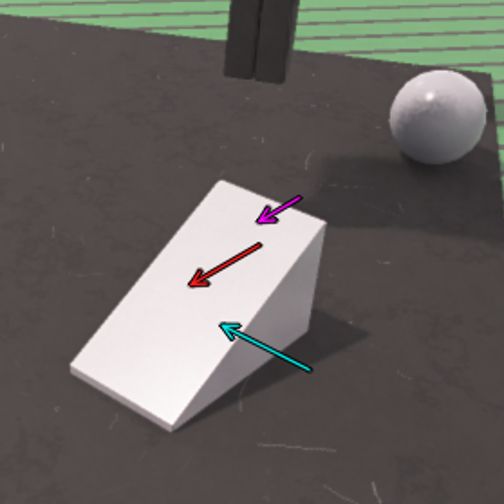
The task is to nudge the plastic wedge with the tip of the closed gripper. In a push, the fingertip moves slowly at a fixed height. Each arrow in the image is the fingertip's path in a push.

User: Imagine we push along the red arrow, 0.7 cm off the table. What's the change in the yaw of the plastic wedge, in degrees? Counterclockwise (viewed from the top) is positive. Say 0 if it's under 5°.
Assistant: 26
